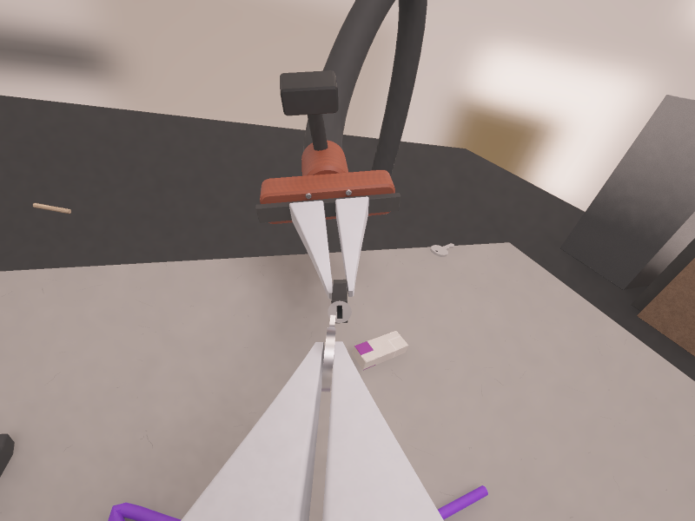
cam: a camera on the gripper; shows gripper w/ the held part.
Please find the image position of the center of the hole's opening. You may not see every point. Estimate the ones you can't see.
[339, 312]

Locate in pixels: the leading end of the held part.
[333, 316]

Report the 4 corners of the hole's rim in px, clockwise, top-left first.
[336, 305], [342, 305], [342, 318], [337, 318]

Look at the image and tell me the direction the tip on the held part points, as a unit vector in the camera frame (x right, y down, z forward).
[0.00, -0.26, 0.97]

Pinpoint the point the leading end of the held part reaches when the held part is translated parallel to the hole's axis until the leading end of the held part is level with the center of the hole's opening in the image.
[333, 308]

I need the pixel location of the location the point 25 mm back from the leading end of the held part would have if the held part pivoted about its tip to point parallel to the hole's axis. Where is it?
[331, 340]

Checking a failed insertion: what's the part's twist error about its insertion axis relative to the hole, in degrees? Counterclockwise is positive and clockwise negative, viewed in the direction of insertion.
-7°

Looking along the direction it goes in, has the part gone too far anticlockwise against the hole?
No

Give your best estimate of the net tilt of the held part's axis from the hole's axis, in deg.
1

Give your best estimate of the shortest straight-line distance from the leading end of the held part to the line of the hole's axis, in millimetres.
4.0
